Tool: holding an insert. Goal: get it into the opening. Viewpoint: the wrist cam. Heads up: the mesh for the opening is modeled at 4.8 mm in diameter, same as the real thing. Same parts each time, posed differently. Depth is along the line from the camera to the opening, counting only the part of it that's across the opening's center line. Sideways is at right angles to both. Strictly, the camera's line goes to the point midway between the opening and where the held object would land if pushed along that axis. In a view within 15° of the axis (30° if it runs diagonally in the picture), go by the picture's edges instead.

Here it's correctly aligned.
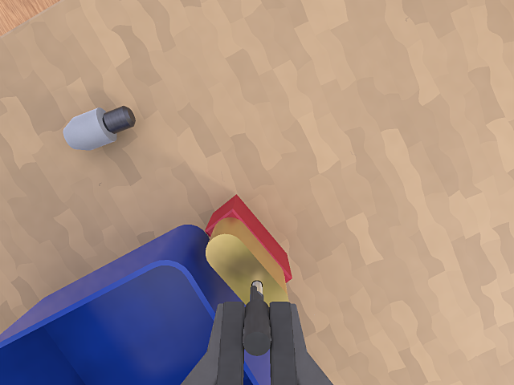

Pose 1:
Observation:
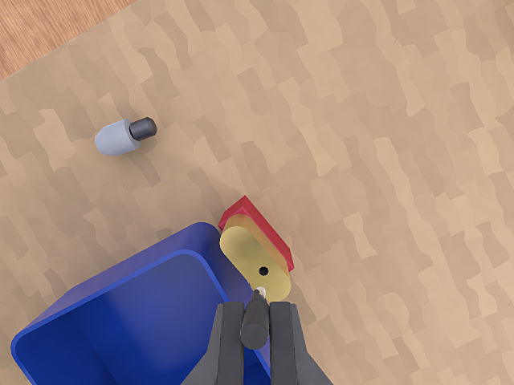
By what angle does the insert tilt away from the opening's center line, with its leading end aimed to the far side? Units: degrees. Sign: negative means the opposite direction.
+6
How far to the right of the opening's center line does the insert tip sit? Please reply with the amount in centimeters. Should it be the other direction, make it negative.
-0.14
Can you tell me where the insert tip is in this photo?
[260, 291]
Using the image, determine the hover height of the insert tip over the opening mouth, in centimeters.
2.46 cm

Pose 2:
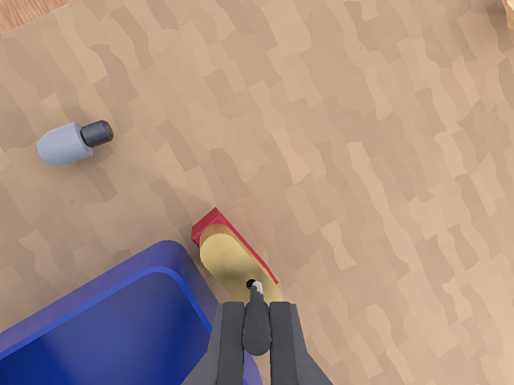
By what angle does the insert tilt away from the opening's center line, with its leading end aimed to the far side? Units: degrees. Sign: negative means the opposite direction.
-3
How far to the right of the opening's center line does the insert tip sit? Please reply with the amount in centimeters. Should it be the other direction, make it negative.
+0.19
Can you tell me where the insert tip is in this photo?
[256, 285]
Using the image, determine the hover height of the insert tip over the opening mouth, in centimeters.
0.22 cm

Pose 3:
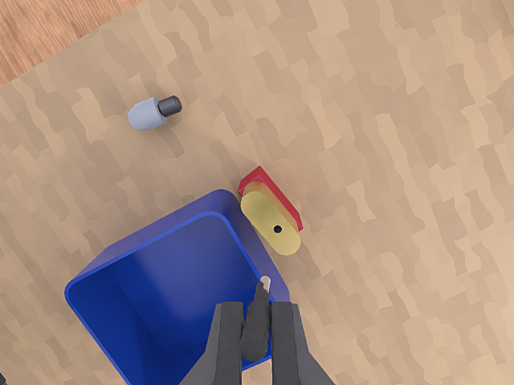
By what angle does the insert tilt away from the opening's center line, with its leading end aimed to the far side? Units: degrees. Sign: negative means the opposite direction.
-4
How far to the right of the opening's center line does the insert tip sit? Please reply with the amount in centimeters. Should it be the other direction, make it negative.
-0.68
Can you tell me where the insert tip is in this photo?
[265, 280]
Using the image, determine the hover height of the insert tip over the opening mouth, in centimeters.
6.02 cm

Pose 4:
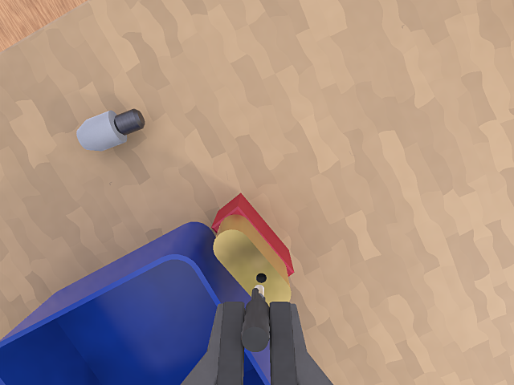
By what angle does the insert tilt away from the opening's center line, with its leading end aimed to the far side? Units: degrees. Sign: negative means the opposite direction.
+4
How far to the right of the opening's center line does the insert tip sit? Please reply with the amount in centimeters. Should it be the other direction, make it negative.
-0.10
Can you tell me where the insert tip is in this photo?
[259, 289]
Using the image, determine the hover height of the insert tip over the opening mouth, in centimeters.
1.01 cm

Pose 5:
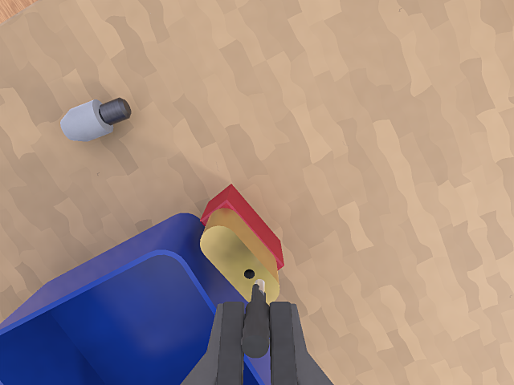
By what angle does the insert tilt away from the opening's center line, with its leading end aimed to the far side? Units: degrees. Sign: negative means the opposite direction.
0
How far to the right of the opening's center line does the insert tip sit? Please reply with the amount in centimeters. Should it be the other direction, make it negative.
+0.45
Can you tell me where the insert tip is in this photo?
[259, 283]
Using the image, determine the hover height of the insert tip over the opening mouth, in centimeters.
0.84 cm

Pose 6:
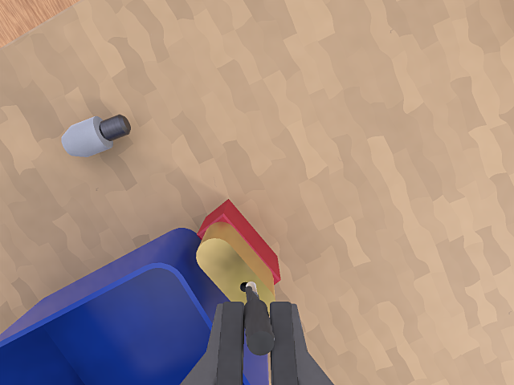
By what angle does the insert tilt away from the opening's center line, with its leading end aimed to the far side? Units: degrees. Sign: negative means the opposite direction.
+1
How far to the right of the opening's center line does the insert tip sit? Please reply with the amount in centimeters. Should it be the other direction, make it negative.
+0.24
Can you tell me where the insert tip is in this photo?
[250, 285]
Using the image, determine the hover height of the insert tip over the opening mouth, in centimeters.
0.75 cm

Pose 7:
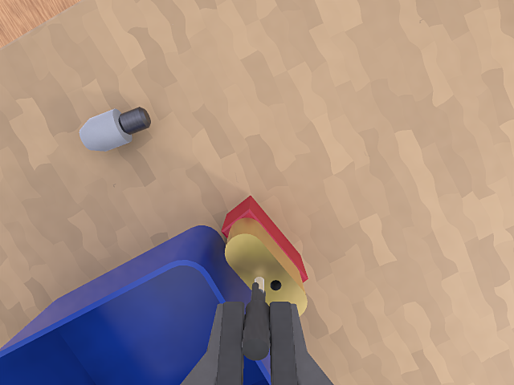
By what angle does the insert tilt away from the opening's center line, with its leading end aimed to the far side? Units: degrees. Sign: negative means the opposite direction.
-7
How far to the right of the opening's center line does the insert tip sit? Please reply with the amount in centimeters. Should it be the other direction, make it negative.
-0.67
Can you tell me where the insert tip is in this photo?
[259, 280]
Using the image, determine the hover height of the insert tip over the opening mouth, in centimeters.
0.04 cm
